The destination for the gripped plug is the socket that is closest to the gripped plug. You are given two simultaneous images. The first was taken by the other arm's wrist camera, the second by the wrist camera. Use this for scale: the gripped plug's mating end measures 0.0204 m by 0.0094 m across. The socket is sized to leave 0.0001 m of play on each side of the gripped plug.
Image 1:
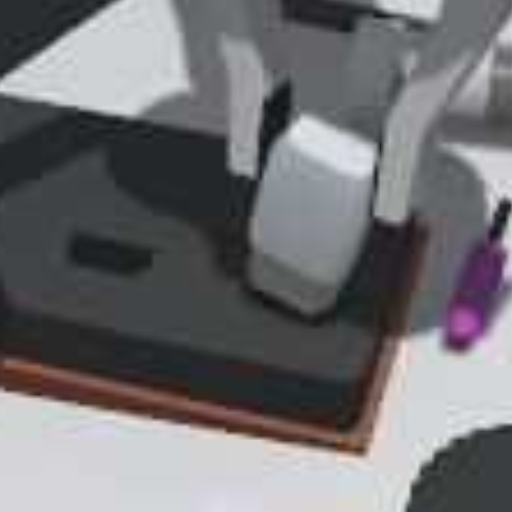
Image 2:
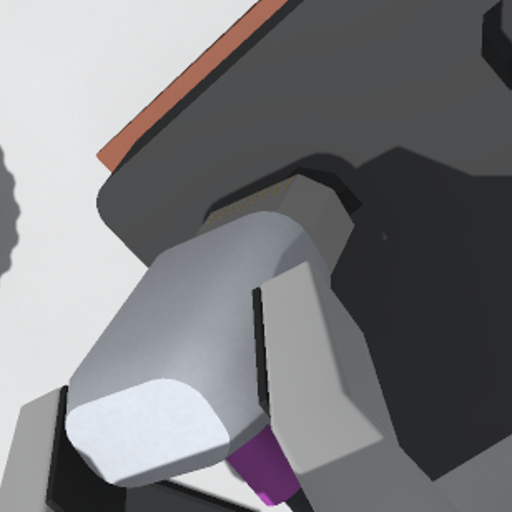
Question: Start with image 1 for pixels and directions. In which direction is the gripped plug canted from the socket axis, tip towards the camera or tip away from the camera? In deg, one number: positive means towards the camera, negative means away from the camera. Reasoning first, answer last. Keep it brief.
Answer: Tip at [288, 286]
30 mm back along its center line: [318, 197]
If it were straight, that would be at [291, 188]
The difference has a component of 5.9 px towards the camera
At about 3.42 px/mm, that's 5.9 / 3.42 = 1.7 mm
Its back end leans asin(1.7 / 30) = 3° that way, so its tip points away from the camera
Answer: -3
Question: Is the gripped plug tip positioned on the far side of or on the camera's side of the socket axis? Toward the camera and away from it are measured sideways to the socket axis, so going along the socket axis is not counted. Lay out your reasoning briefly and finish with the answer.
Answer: Image 1: tip at [288, 286], socket at [296, 295]
Image 2: tip at [272, 222], socket at [282, 224]
Let g be the gap along the axis, d the offset away from image 1's camera, and s the offset to the right in image 1
s ≈ -1.7 mm
In image 1 it looks 2.1 mm out along the axis: 0.66 g + 0.75 d = 2.1
In image 2 it looks -1.4 mm across the axis (right is positive): 0.96 d - 0.29 s = -1.4
Solving: g = 5.4 mm, d = -2.0 mm
Answer: camera's side
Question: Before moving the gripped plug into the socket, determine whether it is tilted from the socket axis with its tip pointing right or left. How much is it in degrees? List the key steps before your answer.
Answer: Tip at [288, 286]
30 mm back along its center line: [318, 197]
If it were straight, that would be at [291, 188]
The difference has a component of 26.9 px right
At about 4.88 px/mm, that's 26.9 / 4.88 = 5.5 mm
Its back end leans asin(5.5 / 30) = 11° that way, so its tip points left
Answer: 11° left
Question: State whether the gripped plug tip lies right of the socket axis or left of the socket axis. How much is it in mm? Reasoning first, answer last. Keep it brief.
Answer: Tip at [288, 286], socket at [296, 295]
Gap along the axis ≈ 5.4 mm
Pushed straight in, it lands at [288, 302]
Its miss has a component of 7.5 px left
Scale that way ≈ 4.49 px/mm
Offset = 7.5 / 4.49 = 1.7 mm
Answer: 1.7 mm left
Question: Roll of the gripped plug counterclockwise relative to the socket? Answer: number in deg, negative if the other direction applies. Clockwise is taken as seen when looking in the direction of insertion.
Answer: -12
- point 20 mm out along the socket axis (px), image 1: [298, 233]
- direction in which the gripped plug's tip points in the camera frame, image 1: [-0.24, 0.61, 0.76]
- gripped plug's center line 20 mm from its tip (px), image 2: [224, 302]
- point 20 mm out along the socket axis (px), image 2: [261, 286]
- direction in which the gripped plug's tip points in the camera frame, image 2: [0.34, -0.57, 0.74]
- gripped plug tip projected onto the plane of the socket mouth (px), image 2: [277, 207]
